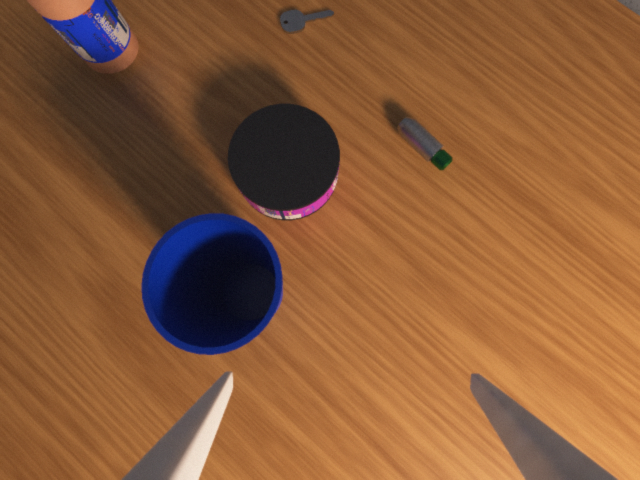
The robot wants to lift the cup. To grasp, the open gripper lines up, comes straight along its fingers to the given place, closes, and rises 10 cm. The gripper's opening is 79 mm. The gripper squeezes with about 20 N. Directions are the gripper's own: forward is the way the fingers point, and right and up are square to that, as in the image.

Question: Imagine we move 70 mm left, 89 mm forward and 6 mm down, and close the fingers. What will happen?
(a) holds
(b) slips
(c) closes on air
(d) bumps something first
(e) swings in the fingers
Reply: a

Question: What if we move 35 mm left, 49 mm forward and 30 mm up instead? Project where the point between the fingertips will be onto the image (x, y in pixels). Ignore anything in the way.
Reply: [265, 260]

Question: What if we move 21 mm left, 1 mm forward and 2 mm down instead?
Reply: [288, 384]
